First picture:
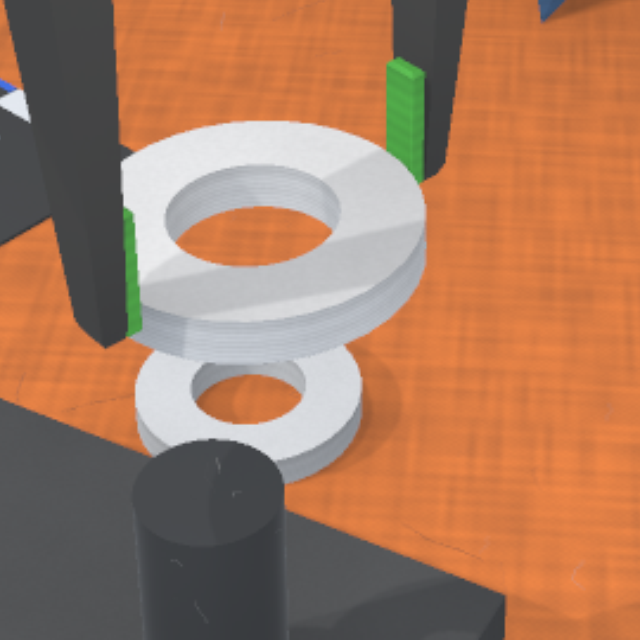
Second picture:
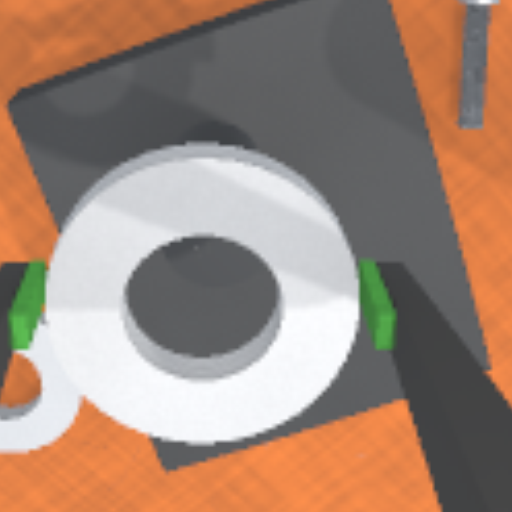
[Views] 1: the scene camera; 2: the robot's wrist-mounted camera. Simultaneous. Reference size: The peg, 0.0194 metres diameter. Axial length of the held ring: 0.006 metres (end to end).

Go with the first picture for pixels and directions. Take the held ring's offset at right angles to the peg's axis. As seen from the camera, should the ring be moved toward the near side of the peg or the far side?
far
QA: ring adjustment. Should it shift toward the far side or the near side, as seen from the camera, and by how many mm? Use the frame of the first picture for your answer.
Far side, 5 mm
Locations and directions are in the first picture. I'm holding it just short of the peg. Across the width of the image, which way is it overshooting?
To the right.
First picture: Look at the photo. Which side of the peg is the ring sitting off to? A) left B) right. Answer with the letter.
B
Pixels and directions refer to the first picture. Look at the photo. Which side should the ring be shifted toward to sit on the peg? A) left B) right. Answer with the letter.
A
